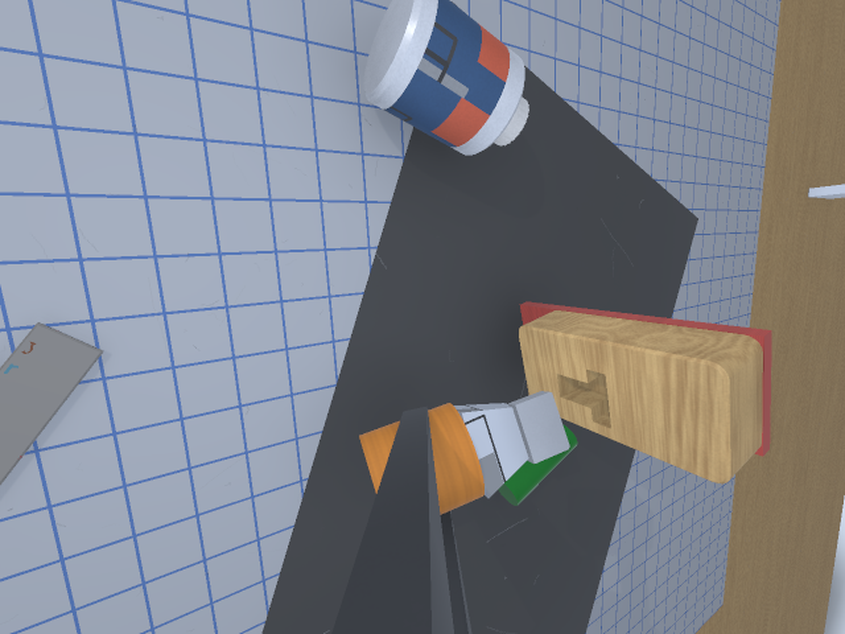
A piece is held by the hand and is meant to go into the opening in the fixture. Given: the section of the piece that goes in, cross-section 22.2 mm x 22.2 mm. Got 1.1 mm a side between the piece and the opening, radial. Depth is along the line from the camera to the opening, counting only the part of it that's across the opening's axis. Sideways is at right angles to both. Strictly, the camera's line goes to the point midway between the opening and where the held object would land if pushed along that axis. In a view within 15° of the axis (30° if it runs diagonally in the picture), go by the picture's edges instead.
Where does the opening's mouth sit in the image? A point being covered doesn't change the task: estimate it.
[581, 393]

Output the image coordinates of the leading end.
[546, 415]

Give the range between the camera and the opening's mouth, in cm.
17.8 cm

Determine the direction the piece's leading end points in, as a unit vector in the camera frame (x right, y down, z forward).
[0.93, -0.28, 0.24]

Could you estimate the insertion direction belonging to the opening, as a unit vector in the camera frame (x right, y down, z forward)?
[0.83, -0.33, 0.45]

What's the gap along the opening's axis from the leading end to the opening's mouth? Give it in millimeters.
20 mm

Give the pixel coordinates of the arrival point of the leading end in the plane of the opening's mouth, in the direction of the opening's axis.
[578, 395]

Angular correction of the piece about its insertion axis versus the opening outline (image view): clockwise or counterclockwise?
clockwise

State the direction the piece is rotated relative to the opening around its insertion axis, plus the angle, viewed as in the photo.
counterclockwise, 19.0°

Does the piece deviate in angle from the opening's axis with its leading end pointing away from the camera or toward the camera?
Toward

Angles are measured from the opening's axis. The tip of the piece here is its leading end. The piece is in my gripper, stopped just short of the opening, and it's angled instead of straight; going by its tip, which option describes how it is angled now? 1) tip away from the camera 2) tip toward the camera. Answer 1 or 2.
2

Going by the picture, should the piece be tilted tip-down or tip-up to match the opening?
tip-up

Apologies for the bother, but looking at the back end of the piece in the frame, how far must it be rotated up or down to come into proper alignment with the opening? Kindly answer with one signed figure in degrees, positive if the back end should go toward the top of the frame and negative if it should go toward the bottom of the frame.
-9.3°

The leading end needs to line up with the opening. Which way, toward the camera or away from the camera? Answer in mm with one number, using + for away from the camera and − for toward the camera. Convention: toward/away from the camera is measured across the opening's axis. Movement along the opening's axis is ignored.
-3

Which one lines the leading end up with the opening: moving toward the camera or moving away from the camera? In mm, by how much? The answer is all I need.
Toward, 3 mm
